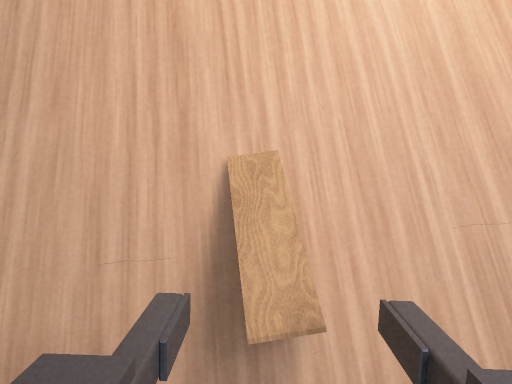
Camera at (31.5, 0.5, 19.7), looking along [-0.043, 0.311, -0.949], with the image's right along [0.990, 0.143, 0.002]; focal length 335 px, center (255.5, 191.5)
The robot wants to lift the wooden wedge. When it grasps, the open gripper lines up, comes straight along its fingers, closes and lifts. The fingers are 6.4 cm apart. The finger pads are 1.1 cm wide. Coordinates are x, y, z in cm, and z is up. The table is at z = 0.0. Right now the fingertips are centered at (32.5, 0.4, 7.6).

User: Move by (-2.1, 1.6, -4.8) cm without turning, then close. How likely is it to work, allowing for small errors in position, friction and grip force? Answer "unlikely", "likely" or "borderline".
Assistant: unlikely

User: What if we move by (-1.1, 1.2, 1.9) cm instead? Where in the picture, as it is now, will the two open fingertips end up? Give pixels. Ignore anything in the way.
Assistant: (150, 263) and (364, 270)

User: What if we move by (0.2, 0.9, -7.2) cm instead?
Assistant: (220, 289) and (336, 293)
